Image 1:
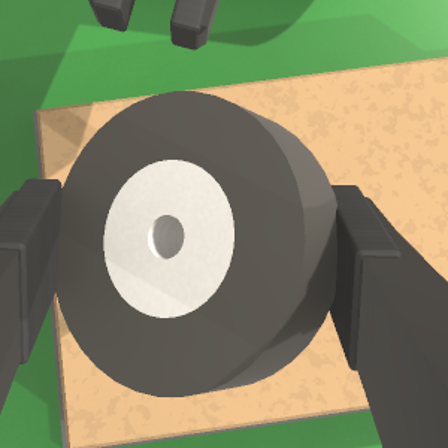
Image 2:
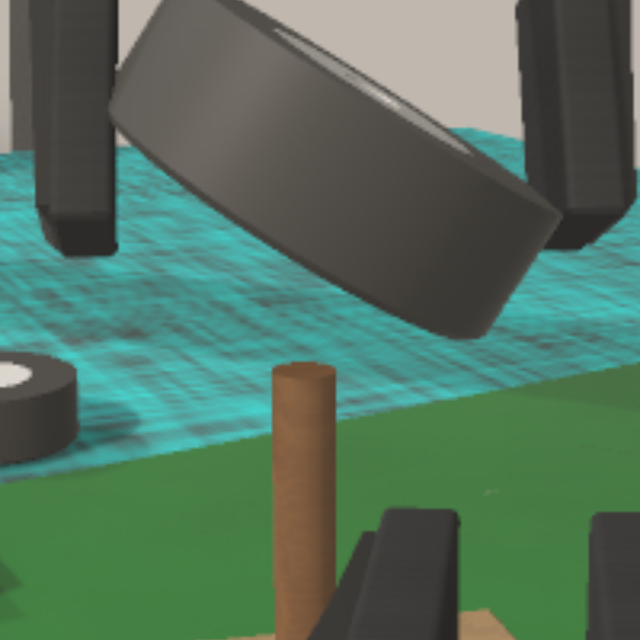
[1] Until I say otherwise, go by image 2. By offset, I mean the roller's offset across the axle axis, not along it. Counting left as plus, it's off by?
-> 1 mm

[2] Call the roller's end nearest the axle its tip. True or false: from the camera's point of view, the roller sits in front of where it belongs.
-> False

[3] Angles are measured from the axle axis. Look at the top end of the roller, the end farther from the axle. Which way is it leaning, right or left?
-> Right
